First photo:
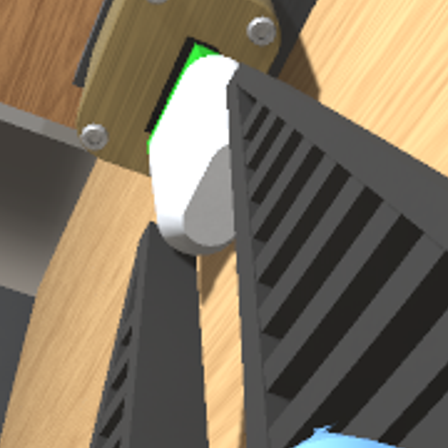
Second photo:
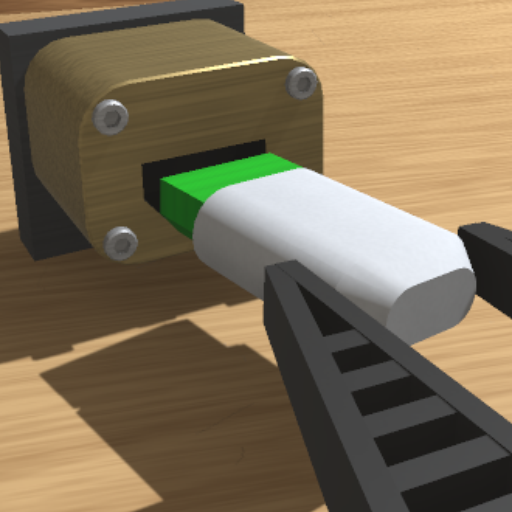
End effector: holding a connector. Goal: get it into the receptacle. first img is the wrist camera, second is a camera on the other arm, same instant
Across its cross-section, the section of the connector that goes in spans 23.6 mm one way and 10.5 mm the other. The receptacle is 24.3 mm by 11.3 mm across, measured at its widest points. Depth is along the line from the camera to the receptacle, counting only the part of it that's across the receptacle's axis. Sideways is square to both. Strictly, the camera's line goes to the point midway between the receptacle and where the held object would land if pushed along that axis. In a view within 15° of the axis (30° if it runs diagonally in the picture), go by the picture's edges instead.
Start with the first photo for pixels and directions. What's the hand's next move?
Swing the connector's tail end 5° to the left and 9° further from the camera, pivoting on its tip. Twist it 3° anticlockwise, as seen from its tail end. Move the connector 0.9 mm to the left. Then slide it straight in.
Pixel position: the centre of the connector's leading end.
x=193, y=103
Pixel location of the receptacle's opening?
x=189, y=93
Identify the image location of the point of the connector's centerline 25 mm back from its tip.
x=206, y=141
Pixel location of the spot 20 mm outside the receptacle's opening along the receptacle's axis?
x=190, y=137
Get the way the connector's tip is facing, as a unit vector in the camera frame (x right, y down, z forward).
[-0.10, -0.37, 0.92]
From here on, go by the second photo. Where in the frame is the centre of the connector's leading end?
x=216, y=192
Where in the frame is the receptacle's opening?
x=206, y=180
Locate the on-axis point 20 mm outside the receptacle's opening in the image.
x=258, y=221
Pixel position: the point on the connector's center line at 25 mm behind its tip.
x=309, y=242
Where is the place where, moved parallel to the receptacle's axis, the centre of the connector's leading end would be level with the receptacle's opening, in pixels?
x=206, y=185
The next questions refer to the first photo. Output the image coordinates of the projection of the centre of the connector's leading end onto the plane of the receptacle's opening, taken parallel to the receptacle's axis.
x=193, y=95
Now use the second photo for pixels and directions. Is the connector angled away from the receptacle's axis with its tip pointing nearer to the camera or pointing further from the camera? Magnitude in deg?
Nearer, 8°
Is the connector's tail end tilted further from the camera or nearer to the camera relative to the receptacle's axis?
Further
